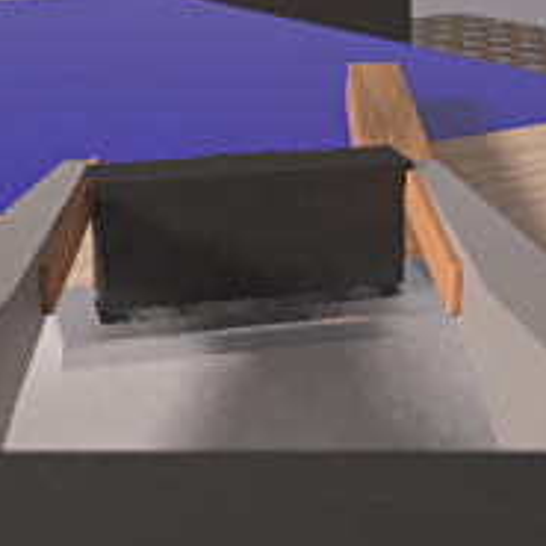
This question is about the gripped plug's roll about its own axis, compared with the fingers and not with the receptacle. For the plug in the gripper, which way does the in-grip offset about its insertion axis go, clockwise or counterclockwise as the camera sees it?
counterclockwise
